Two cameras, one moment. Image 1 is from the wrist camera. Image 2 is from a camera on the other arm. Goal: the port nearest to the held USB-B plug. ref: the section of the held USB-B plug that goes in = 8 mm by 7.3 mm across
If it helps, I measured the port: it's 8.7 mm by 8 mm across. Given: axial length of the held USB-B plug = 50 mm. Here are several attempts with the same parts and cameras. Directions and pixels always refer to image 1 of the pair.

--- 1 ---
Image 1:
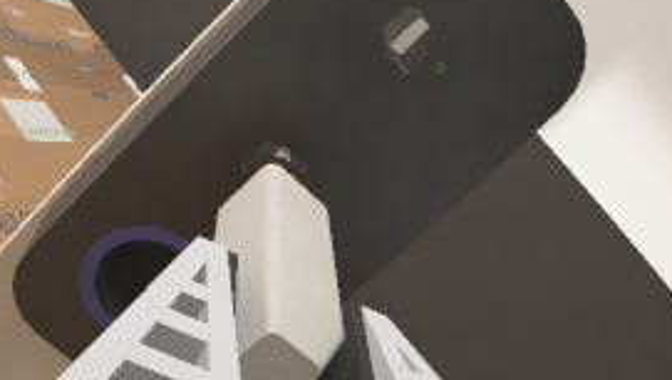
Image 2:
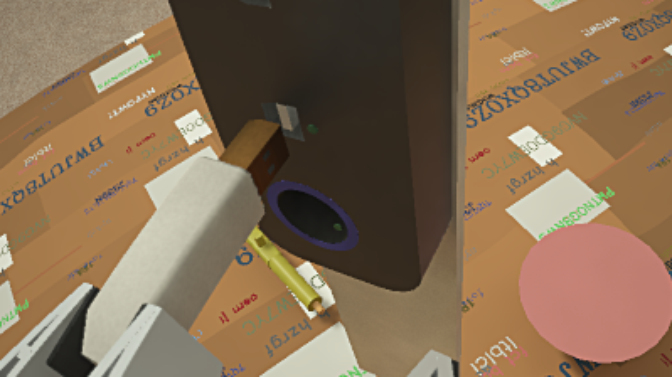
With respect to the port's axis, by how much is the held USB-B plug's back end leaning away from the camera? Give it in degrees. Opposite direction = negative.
0

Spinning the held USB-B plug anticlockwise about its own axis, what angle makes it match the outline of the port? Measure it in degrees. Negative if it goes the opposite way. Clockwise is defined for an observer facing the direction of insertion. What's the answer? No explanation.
0

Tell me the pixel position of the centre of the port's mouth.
(270, 170)

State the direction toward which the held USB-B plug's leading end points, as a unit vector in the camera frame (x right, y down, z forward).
[0.00, -0.35, 0.94]

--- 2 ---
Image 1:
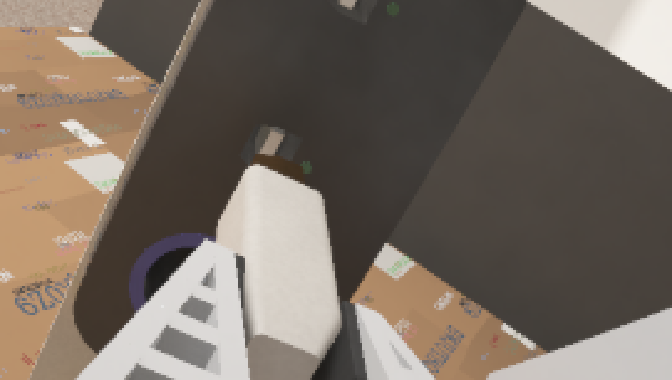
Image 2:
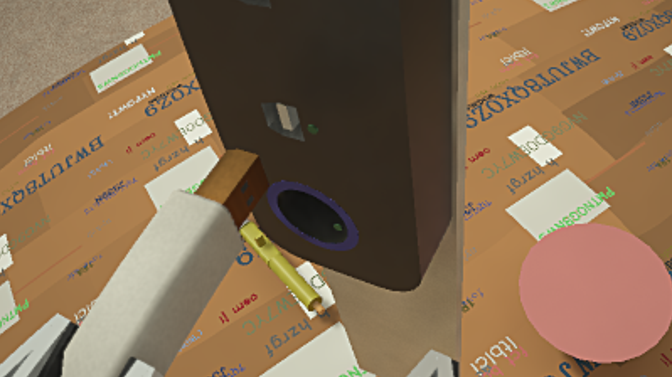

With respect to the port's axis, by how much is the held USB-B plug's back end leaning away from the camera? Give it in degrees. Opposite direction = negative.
0

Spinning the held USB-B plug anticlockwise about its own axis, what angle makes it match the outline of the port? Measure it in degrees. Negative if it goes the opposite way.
0

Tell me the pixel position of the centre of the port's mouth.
(269, 150)

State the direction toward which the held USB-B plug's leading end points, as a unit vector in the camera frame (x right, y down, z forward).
[-0.01, -0.35, 0.94]
